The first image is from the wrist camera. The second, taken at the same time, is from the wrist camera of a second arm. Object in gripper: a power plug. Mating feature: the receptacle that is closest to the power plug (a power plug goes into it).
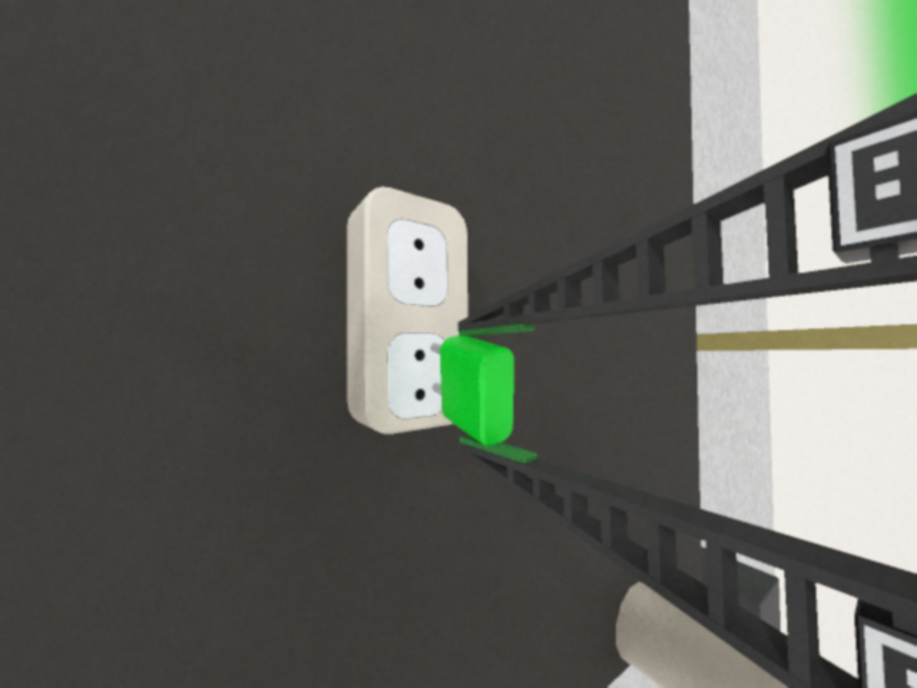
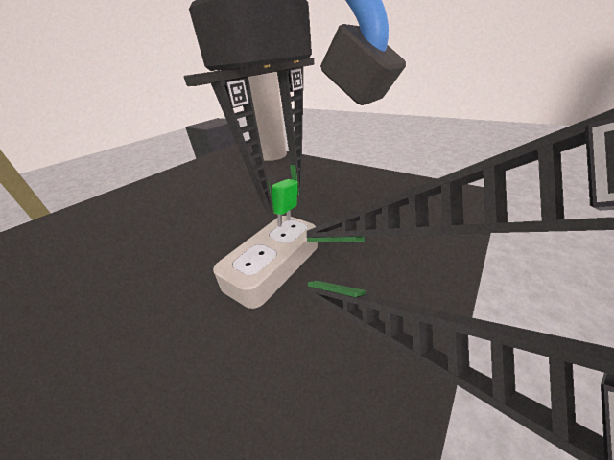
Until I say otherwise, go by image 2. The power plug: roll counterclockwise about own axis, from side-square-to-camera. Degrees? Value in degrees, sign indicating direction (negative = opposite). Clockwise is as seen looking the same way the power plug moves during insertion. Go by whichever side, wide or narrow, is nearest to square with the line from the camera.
-29

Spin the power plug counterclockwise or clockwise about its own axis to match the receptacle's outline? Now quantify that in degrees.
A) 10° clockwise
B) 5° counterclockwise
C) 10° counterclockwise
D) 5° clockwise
A

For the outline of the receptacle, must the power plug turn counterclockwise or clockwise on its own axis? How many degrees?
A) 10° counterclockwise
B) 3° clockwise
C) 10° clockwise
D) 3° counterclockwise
C

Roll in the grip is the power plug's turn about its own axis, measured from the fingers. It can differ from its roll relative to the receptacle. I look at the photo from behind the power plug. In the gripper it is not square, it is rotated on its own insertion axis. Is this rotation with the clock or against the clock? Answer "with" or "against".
against

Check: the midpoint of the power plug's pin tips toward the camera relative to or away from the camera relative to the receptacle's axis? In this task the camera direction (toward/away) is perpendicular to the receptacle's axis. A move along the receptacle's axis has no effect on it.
Toward

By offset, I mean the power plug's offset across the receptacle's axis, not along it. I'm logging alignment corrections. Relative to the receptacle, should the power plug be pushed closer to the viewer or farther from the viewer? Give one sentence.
It should be pushed farther from the viewer.

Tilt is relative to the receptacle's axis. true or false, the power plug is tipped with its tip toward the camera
true

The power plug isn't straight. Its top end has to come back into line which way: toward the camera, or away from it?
toward

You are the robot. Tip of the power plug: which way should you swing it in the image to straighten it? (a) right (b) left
a

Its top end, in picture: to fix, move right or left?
left
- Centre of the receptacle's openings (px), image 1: [420, 374]
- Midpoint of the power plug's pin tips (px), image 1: [434, 367]
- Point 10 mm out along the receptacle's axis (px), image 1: [430, 375]
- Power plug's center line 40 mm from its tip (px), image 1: [490, 395]
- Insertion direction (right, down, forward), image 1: [-0.57, 0.03, 0.82]
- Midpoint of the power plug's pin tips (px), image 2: [284, 223]
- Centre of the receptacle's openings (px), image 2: [288, 230]
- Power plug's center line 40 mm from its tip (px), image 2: [285, 187]
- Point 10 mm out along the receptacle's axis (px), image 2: [287, 223]
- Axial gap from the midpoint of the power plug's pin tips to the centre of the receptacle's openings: 12 mm
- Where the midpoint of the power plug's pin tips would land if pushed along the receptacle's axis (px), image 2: [285, 232]
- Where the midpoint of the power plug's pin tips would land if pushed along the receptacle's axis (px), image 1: [421, 366]
